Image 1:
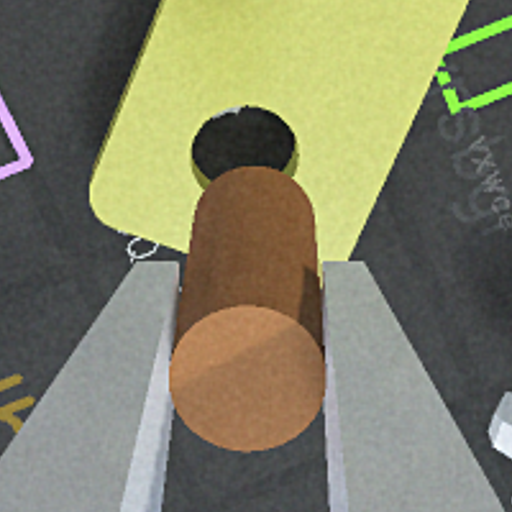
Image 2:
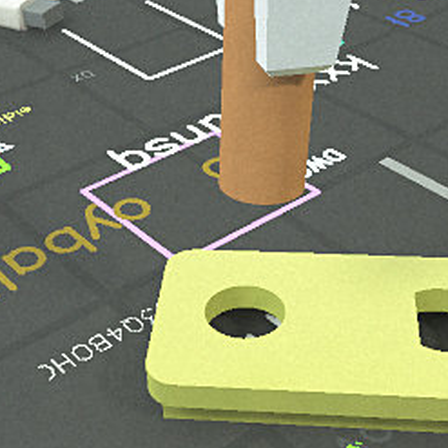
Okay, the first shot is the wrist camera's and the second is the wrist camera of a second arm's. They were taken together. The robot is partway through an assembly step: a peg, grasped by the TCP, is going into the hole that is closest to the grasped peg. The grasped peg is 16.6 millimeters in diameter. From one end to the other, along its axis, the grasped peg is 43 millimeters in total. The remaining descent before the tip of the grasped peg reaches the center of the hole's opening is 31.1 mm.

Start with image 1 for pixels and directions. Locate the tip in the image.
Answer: (254, 223)
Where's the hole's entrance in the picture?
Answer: (244, 156)
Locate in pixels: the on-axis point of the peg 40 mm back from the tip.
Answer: (248, 366)
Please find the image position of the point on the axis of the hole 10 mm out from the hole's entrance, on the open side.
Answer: (248, 183)
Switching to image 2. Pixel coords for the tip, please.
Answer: (261, 184)
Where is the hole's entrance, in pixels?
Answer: (245, 311)
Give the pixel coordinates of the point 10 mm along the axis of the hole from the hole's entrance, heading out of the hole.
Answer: (244, 274)
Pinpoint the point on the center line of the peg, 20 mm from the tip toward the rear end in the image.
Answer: (267, 85)
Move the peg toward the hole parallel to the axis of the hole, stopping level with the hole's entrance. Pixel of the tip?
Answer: (260, 306)
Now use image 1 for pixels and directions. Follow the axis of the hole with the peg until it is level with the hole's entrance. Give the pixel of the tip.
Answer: (241, 135)
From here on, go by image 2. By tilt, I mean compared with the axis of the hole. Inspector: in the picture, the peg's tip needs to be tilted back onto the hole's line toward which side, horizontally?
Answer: Right
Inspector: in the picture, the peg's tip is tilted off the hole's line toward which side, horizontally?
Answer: Left
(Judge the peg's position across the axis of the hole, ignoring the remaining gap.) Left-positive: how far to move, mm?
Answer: 3 mm
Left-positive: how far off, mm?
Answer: -3 mm
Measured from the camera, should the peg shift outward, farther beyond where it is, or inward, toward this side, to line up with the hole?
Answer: Inward
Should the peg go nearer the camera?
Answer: Yes
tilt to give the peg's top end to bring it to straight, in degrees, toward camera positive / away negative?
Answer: +6°
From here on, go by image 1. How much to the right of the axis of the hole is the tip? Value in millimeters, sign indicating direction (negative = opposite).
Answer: 0
